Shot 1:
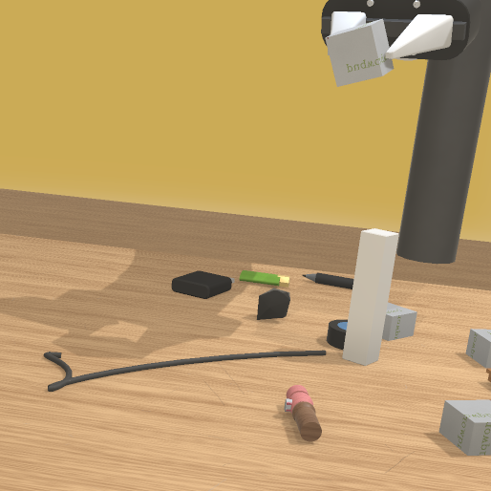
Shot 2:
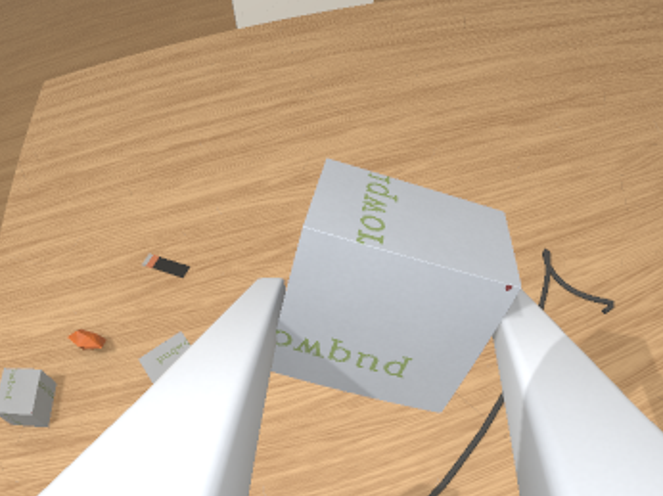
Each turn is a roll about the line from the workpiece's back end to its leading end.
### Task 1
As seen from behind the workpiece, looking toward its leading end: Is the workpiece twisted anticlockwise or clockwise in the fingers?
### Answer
clockwise

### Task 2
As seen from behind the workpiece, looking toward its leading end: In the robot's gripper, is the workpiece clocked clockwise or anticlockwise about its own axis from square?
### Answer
clockwise

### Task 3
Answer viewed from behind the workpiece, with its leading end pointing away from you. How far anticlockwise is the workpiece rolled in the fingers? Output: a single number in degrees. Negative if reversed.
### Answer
-17

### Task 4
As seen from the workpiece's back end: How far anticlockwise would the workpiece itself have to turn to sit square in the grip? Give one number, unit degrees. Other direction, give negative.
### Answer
17
